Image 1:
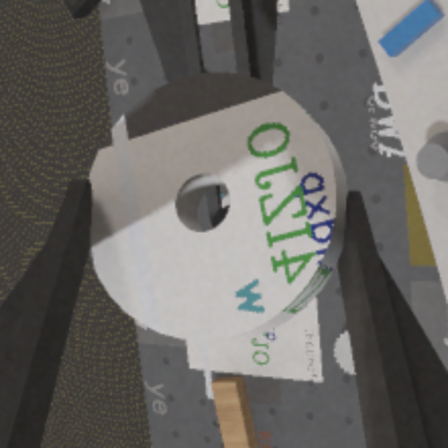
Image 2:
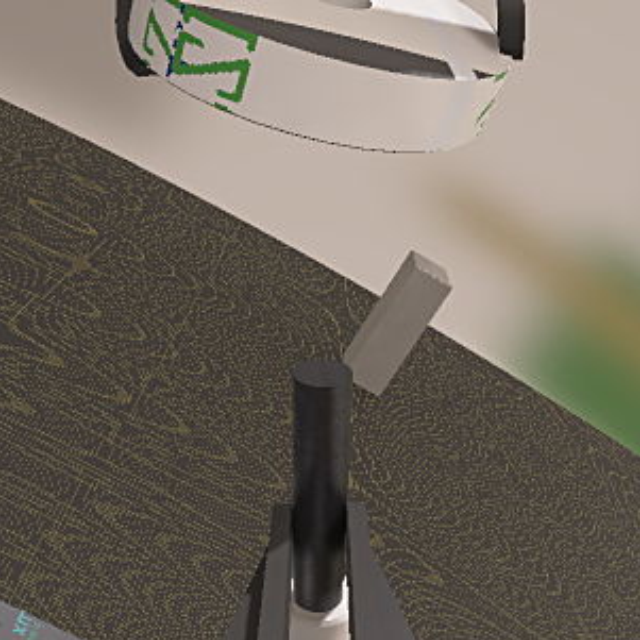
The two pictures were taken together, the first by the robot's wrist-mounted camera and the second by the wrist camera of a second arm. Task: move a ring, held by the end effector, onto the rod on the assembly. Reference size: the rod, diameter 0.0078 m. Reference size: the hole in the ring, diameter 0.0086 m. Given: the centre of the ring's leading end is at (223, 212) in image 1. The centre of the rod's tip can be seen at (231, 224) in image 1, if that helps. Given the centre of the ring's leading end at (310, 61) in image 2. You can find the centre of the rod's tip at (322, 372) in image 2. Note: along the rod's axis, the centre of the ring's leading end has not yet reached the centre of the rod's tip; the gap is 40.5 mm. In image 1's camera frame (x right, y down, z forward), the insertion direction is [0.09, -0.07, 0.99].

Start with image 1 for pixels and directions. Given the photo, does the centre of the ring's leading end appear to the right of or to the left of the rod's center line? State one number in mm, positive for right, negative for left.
1.6
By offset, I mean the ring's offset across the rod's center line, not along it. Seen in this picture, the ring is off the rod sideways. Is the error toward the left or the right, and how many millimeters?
Toward the right, 1.6 mm
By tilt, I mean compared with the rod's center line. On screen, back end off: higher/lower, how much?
Higher, 11.2°
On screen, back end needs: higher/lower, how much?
Lower, 11.2°
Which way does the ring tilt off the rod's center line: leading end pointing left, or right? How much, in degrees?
16.5 deg right
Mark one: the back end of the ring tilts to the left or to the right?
left
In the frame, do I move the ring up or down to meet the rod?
down
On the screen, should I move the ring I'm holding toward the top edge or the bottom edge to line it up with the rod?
bottom
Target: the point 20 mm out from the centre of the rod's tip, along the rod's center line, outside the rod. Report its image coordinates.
(223, 230)
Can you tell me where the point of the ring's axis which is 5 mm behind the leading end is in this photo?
(210, 206)
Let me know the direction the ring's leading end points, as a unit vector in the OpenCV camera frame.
[0.37, 0.13, 0.92]
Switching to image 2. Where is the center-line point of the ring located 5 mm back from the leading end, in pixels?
(323, 20)
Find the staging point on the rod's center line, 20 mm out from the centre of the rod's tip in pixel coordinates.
(325, 225)
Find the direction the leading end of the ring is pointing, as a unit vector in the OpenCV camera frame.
[-0.27, 0.60, 0.75]
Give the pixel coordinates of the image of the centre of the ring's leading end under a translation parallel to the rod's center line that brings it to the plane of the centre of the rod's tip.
(306, 386)
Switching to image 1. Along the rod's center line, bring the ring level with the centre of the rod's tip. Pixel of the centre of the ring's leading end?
(239, 204)
